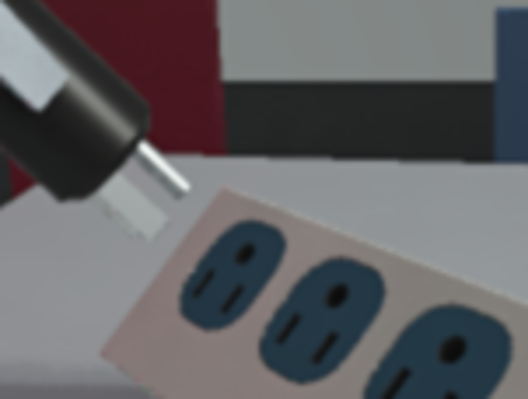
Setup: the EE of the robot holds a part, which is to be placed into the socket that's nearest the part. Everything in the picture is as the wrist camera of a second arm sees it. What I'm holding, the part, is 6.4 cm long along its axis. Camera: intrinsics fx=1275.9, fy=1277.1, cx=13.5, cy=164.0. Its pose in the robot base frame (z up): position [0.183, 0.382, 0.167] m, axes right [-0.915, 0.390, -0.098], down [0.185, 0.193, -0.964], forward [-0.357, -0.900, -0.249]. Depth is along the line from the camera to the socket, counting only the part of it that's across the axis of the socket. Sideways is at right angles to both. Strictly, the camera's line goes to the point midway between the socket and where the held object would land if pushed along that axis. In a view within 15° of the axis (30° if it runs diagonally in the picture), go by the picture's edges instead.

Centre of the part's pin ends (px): (167,212)
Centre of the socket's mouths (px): (230,273)
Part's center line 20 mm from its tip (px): (100,150)
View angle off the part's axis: 76 degrees
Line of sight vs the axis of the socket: 54 degrees
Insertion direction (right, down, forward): [0.69, 0.58, 0.43]
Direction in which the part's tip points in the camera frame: [0.73, 0.67, 0.13]
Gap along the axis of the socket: 31.1 mm
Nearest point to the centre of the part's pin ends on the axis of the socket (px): (144,198)
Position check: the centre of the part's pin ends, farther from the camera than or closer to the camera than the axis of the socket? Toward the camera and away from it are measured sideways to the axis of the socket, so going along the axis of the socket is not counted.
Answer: Closer
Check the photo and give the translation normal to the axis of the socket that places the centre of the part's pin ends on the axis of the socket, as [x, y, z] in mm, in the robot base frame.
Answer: [-0.6, -11.3, 0.6]
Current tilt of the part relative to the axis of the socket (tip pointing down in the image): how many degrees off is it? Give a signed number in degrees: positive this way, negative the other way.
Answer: 1
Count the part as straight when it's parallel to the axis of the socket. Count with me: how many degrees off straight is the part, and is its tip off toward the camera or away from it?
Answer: 18 degrees, toward the camera.
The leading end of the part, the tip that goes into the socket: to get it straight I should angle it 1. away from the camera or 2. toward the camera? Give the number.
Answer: 1
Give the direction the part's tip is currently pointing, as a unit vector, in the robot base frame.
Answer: [-0.59, 0.30, -0.75]
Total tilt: 18 degrees
